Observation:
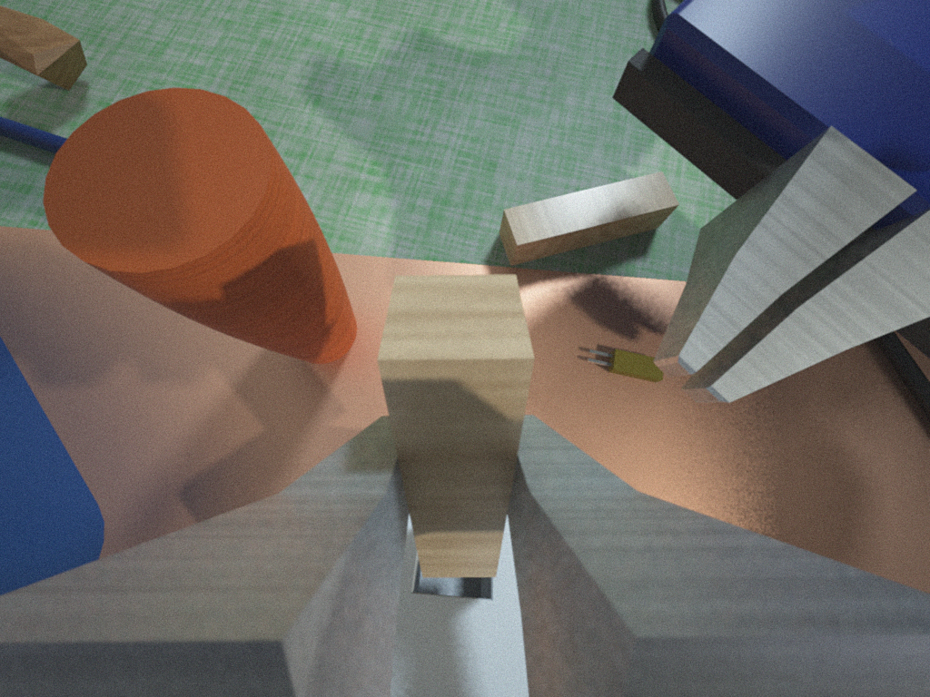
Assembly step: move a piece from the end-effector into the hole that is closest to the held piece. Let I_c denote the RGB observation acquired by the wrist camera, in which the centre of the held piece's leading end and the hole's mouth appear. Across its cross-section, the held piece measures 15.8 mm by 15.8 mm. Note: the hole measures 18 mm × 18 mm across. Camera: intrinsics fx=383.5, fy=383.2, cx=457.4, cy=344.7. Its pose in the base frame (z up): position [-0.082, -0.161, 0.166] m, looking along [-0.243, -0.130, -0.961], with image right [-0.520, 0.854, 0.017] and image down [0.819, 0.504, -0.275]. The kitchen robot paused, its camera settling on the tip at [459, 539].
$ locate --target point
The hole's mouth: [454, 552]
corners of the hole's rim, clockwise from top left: [423, 513], [491, 519], [491, 598], [413, 591]
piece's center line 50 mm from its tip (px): [456, 398]
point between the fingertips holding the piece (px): [457, 443]
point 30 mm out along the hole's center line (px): [463, 497]
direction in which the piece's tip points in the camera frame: [0.01, 0.74, 0.67]
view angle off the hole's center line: 19°
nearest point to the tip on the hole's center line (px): [456, 539]
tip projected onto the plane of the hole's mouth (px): [456, 552]

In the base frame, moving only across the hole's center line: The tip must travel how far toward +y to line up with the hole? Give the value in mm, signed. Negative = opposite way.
-0.4

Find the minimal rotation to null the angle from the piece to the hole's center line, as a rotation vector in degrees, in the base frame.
[-3, -1, -2]

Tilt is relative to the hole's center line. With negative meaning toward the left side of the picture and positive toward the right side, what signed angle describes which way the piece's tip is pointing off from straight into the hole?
+4°

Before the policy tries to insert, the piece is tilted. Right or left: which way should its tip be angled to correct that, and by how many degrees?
Left, 4 degrees

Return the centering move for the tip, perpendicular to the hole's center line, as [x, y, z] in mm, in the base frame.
[0.3, -0.4, 0.1]

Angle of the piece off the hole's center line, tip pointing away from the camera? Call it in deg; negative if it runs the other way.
0

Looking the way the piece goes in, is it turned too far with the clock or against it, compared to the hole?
Against it

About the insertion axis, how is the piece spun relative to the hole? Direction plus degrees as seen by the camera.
CCW 4°

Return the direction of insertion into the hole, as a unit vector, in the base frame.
[0.46, 0.23, -0.86]
